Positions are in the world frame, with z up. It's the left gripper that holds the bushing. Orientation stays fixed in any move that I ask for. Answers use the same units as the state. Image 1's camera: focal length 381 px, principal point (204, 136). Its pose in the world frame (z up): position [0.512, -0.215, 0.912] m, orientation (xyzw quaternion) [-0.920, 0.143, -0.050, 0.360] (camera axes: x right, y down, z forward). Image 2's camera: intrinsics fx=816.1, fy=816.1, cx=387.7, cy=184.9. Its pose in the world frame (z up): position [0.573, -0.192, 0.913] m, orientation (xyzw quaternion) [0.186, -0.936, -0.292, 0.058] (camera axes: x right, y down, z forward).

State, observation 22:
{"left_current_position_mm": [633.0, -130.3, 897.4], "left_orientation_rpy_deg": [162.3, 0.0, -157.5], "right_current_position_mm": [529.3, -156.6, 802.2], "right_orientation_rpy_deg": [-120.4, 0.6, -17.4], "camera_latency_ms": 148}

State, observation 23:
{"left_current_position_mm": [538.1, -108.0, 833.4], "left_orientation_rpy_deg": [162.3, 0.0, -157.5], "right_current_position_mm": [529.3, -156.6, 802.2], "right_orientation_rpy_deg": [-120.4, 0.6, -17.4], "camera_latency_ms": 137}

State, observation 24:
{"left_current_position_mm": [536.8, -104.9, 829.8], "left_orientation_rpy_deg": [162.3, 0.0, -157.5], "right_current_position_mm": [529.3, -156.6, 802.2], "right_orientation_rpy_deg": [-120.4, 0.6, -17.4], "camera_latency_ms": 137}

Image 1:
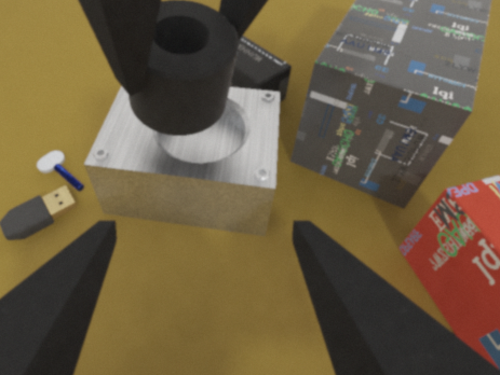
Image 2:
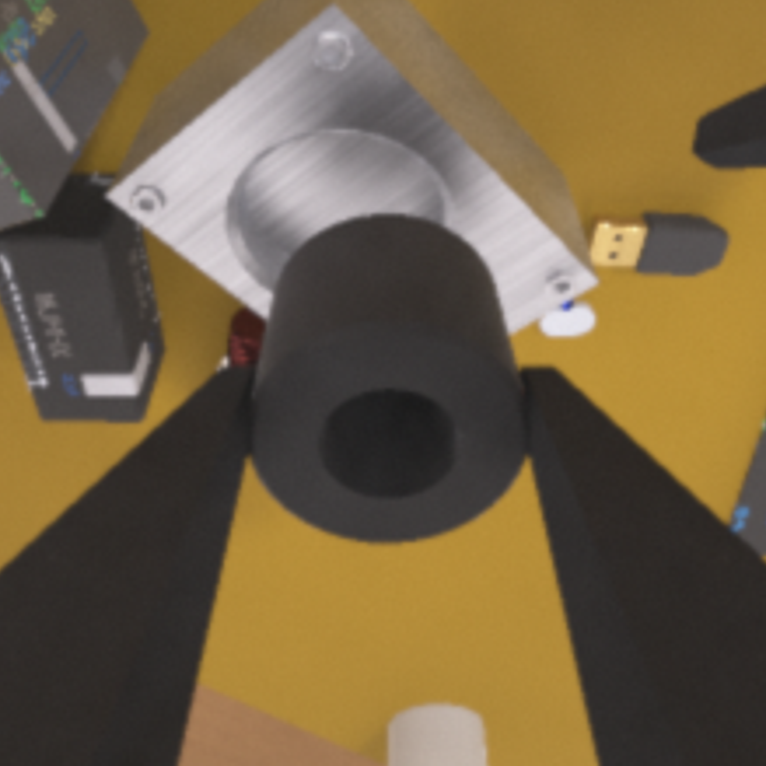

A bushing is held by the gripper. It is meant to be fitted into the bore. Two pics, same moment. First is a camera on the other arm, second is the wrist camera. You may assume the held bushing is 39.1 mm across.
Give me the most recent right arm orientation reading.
[-120.4, 0.6, -17.4]
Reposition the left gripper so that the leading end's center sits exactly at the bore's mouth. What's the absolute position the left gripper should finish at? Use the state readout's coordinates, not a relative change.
[546.0, -105.3, 810.7]
